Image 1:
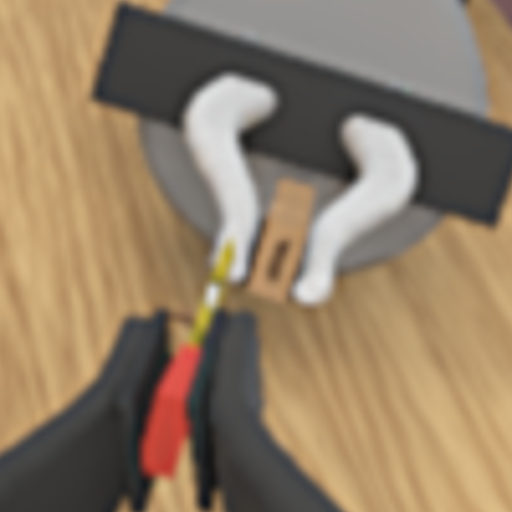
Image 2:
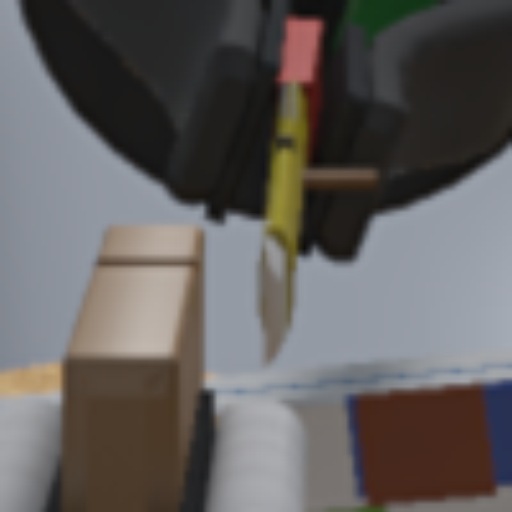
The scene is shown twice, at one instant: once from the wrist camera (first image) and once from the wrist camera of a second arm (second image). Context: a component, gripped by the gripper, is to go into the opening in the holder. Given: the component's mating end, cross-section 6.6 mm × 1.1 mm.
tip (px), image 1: (229, 250)
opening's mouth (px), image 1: (277, 261)
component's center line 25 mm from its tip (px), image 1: (208, 311)
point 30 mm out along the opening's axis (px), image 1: (260, 339)
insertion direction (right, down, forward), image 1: [-0.08, -0.28, 0.96]
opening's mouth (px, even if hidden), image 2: (154, 322)
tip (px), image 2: (273, 315)
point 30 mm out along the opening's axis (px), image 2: (187, 184)
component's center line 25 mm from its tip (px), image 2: (285, 196)
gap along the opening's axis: 1.5 mm
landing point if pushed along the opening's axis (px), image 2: (272, 324)
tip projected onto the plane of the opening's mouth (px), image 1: (230, 247)
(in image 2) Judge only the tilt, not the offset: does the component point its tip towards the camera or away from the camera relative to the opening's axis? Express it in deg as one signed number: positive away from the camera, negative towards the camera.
+1
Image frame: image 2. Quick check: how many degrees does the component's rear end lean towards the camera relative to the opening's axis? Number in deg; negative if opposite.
+1
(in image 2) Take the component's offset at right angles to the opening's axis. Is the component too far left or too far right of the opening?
right
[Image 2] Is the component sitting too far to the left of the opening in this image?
No
